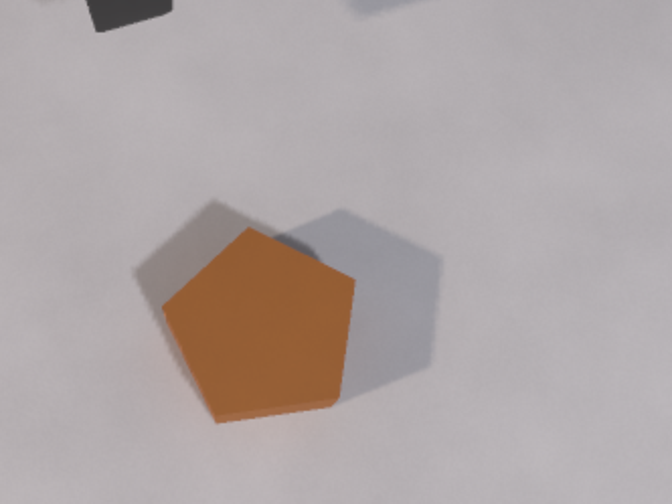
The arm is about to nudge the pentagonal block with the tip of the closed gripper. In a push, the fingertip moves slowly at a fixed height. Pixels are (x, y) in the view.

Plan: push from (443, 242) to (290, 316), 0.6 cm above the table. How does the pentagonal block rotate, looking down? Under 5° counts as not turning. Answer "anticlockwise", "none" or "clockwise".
none
